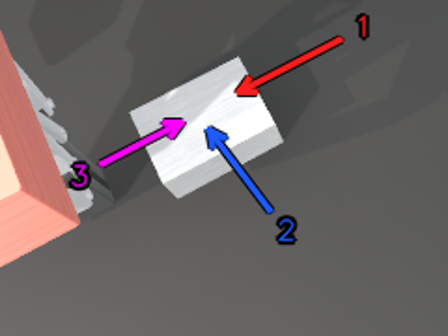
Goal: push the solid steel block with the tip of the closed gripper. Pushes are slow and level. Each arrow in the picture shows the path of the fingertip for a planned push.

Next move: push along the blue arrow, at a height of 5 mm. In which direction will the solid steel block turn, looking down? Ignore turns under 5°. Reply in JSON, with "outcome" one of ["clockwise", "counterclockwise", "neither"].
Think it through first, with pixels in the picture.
The push goes from (269, 210) to (209, 130).
In the picture, it goes mostly up.
The center of mass is at (208, 127). Projected to the push's height, it's at (212, 133).
The push's line passes through the center of mass.
Pushing up, through the center of mass, slides it with almost no turn.
Answer: {"outcome": "neither"}
